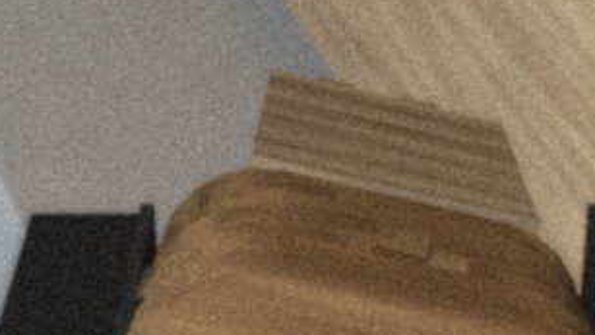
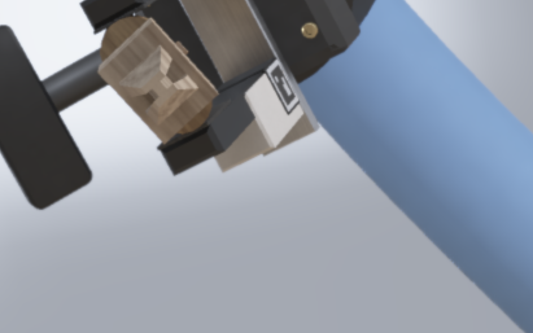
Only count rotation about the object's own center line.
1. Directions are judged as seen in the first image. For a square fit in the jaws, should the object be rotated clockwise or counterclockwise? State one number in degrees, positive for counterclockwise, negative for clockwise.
14
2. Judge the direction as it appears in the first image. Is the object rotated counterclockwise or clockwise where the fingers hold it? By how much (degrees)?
14° clockwise
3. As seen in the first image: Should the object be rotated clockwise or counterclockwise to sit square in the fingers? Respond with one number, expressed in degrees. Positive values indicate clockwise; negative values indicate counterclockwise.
-14
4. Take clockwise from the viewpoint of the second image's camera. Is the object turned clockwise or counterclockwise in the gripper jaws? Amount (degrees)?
14° counterclockwise
